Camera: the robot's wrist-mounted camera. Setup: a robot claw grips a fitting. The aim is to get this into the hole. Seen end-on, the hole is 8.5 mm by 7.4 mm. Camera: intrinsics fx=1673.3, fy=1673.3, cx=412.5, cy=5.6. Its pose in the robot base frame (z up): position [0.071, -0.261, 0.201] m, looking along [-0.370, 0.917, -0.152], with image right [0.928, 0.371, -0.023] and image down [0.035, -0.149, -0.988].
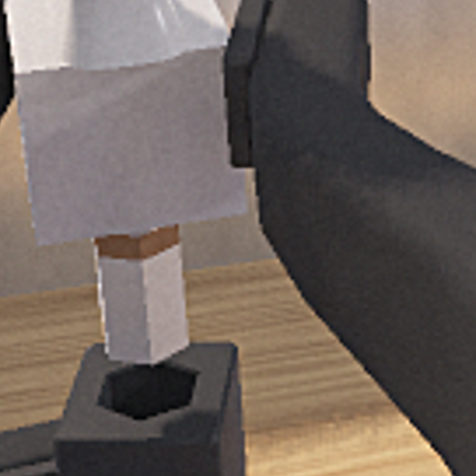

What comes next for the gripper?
Twist the fitting 17° clockwise, as seen from its rear end. Then guide it straight in.
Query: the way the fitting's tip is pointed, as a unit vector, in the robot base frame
[-0.08, 0.21, -0.98]
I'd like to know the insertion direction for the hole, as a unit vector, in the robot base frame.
[-0.08, 0.21, -0.98]
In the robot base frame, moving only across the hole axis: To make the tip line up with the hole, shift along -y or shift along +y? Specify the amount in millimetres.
0 mm
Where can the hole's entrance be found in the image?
(149, 388)
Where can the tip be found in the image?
(146, 341)
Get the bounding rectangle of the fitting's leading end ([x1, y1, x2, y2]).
[104, 319, 187, 365]
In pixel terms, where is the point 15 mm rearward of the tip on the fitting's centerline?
(129, 175)
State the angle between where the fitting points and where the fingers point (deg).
90
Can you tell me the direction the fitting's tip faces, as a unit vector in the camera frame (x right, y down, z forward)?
[0.03, 0.93, 0.36]
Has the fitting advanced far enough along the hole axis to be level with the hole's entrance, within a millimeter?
no
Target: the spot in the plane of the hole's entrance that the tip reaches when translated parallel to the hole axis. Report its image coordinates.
(151, 391)
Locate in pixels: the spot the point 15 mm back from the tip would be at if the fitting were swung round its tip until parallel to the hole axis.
(129, 175)
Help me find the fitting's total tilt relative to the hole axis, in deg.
0
